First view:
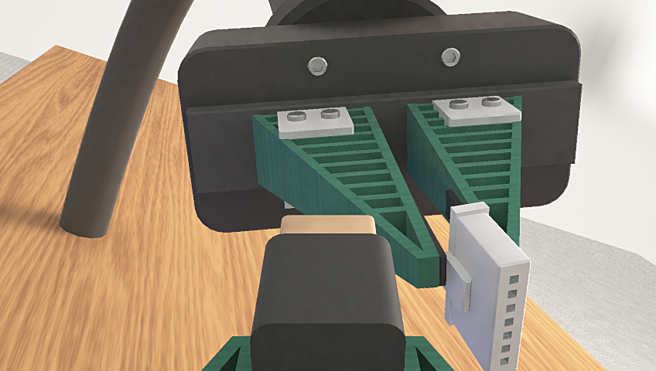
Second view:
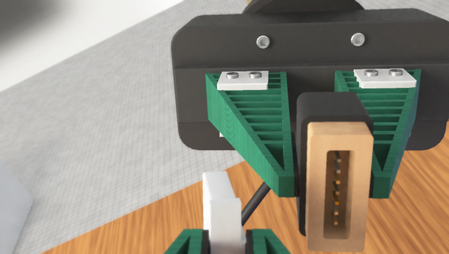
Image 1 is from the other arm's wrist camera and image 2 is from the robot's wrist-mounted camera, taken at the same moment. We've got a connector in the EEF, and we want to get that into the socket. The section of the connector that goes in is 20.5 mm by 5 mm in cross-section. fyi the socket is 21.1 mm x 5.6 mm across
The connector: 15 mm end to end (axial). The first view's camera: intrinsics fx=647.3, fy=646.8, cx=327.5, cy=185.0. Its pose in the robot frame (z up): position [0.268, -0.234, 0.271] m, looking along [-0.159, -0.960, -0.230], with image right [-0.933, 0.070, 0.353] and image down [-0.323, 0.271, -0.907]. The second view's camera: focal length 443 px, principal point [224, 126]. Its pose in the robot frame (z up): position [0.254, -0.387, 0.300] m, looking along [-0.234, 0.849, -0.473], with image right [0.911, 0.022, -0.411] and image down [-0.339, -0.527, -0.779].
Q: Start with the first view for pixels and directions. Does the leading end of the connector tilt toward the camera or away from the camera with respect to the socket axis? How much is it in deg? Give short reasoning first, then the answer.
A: Leading end at [509, 322]
10 mm back along its center line: [477, 281]
If it were straight, that would be at [492, 281]
The difference has a component of 4.2 px toward the camera
At about 5.23 px/mm, that's 4.2 / 5.23 = 0.8 mm
Its rear end leans asin(0.8 / 10) = 5° that way, so its leading end points away from the camera
Answer: Away, 5 degrees
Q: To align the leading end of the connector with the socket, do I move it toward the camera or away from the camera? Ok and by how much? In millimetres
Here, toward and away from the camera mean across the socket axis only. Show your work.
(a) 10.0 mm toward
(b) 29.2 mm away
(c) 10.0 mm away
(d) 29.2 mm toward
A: The first view: leading end at [509, 322], socket at [328, 302]
The second view: leading end at [215, 214], socket at [338, 196]
Let g be the gap along the axis, d the offset away from the first view's camera, and s the offset to the right in the first view
s ≈ 24.3 mm
In the first view it looks -2.8 mm out along the axis: 0.59 g - 0.78 d + 0.18 s = -2.8
In the second view it looks -1.9 mm out along the axis: 0.52 g + 0.75 d - 0.41 s = -1.9
Solving: g = 1.1 mm, d = 10.0 mm
Answer: a
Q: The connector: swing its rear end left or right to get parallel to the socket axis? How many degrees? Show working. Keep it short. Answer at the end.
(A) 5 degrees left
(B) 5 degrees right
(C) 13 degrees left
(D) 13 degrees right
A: Leading end at [509, 322]
10 mm back along its center line: [477, 281]
If it were straight, that would be at [492, 281]
The difference has a component of 15.2 px left
At about 6.49 px/mm, that's 15.2 / 6.49 = 2.3 mm
Its rear end leans asin(2.3 / 10) = 13° that way, so its leading end points right
Answer: D
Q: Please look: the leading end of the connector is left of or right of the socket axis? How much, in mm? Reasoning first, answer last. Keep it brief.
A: Leading end at [509, 322], socket at [328, 302]
Gap along the axis ≈ 1.0 mm
Pushed straight in, it lands at [510, 326]
Its miss has a component of 174.2 px right
Scale that way ≈ 7.18 px/mm
Offset = 174.2 / 7.18 = 24.3 mm
Answer: Right, 24.3 mm
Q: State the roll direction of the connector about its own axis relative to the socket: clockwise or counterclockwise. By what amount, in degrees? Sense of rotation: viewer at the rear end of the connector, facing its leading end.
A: Clockwise, 3 degrees
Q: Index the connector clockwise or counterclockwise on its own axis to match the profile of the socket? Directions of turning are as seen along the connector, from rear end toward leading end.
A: Counterclockwise
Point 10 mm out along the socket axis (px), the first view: [328, 262]
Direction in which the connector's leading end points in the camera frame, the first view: [0.25, 0.45, -0.86]
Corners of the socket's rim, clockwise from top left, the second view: [326, 150], [355, 150], [349, 239], [322, 238]
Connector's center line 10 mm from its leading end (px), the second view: [221, 240]
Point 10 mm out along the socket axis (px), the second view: [345, 224]
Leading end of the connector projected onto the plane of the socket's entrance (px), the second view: [215, 211]
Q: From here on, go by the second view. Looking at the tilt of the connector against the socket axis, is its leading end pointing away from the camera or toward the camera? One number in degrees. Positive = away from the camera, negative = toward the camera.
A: 1
